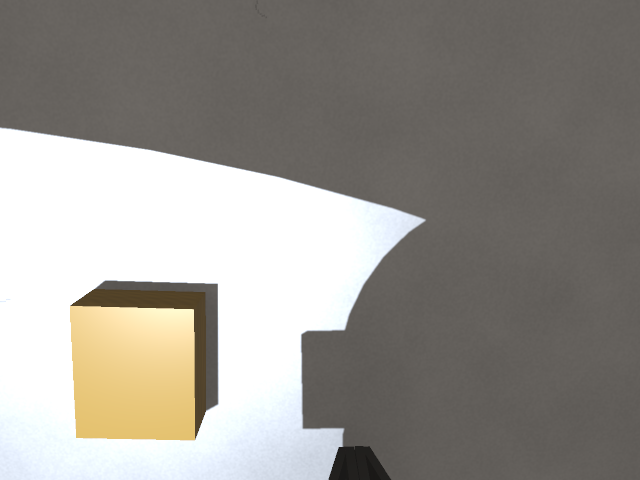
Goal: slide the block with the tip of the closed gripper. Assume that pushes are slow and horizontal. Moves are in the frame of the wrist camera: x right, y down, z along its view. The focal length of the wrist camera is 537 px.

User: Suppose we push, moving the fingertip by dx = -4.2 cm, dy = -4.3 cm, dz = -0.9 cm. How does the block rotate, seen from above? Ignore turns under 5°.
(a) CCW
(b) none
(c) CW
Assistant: a
